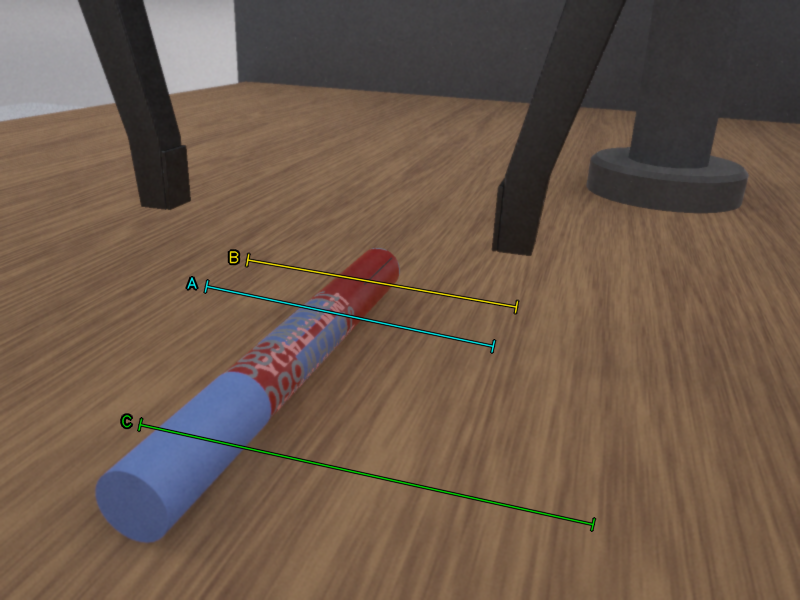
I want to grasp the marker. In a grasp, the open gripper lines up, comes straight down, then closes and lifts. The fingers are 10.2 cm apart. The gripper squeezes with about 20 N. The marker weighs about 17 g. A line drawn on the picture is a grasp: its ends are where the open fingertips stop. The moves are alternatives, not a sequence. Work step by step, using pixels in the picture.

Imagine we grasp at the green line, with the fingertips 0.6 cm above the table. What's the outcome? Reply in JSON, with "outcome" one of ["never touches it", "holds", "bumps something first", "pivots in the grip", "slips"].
Open fingertips: (140, 424) and (593, 524)
Way in: clear.
The fingers overlap it by 1.1 cm from their tips.
Width at the pads: 1.8 cm
Once gripped, the pads press on it head-on.
Weight: about 17 g
Center of mass: (295, 349), 4.3 cm horizontally from the middle of where it's gripped
The pads can hold that.
Answer: {"outcome": "holds"}

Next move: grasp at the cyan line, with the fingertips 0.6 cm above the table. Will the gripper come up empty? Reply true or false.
Open fingertips: (206, 286) and (493, 346)
Way in: clear.
The fingers overlap it by 1.0 cm from their tips.
Width at the pads: 1.6 cm
Once gripped, the pads press on it head-on.
Weight: about 17 g
Center of mass: (295, 349), 3.1 cm horizontally from the middle of where it's gripped
The pads can hold that.
Answer: false
